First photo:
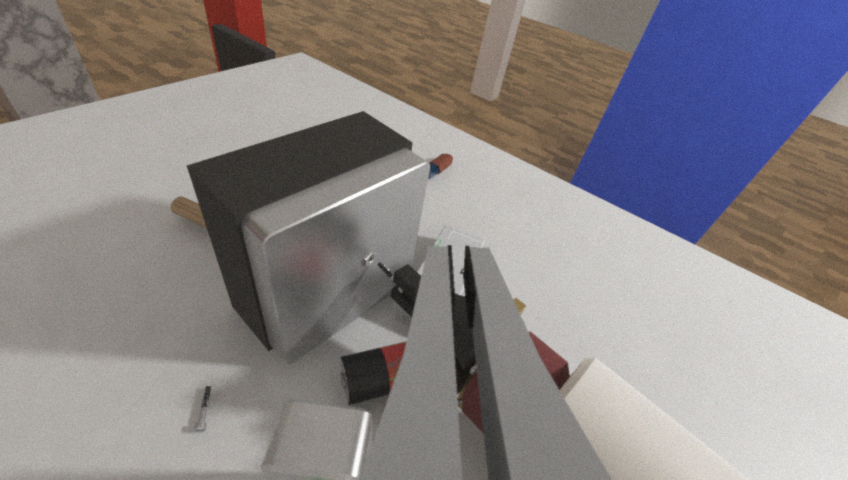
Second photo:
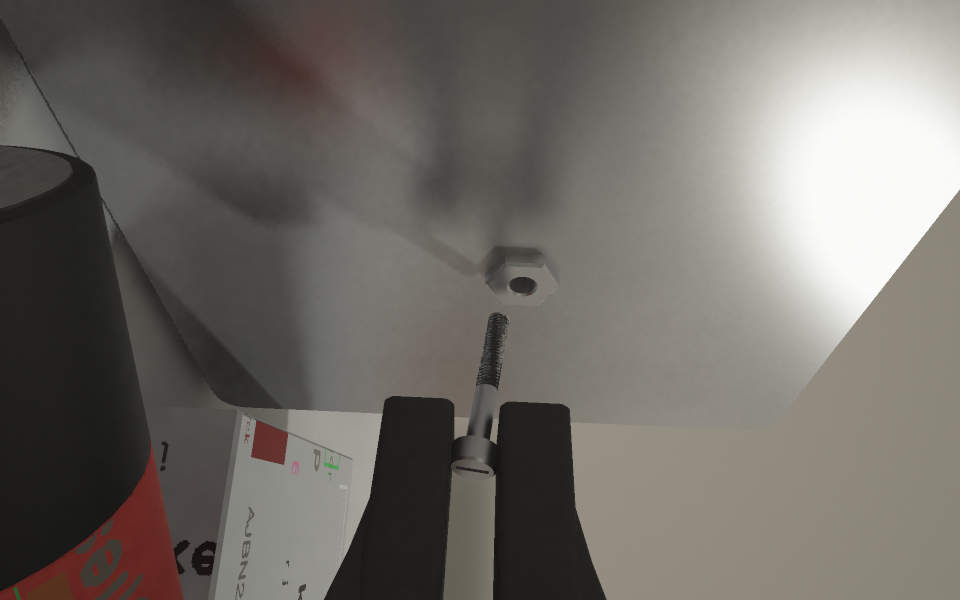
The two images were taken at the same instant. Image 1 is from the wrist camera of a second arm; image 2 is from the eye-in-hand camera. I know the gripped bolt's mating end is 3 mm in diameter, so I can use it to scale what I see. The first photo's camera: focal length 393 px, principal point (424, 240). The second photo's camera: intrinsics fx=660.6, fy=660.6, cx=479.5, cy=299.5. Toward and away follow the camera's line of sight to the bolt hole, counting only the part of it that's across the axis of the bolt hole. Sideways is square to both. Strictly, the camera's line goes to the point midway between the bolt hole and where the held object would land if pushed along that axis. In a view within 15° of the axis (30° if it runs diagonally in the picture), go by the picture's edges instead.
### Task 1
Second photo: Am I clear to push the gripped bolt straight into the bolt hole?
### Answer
Not yet. Swing the gripped bolt's rear end 6.8° right, pivoting on its leading end. Shift the gripped bolt 3 mm right and 3 mm closer to the camera. Then guide it straight in.
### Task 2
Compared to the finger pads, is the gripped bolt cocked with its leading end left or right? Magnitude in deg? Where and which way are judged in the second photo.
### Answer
6.8° right
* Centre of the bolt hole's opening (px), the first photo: (371, 259)
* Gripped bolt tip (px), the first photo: (379, 263)
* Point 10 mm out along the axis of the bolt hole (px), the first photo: (383, 270)
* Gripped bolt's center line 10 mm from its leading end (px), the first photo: (390, 274)
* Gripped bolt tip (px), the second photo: (499, 318)
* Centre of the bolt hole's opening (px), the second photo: (522, 286)
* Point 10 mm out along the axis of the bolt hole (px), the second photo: (522, 347)
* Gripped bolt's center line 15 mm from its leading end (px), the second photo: (482, 411)
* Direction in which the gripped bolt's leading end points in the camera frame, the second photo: [0.16, -0.75, 0.64]
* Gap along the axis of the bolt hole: 3 mm
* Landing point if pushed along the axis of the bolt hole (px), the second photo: (499, 302)
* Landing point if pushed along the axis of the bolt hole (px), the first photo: (375, 260)
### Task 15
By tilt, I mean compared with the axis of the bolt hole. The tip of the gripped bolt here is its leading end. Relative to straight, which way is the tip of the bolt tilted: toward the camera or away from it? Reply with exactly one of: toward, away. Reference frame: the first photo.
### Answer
toward
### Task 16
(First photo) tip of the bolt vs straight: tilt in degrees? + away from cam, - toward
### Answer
-5.0°
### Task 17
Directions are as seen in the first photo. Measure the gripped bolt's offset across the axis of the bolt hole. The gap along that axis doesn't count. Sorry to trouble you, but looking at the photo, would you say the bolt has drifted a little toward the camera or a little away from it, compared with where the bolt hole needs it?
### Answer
away
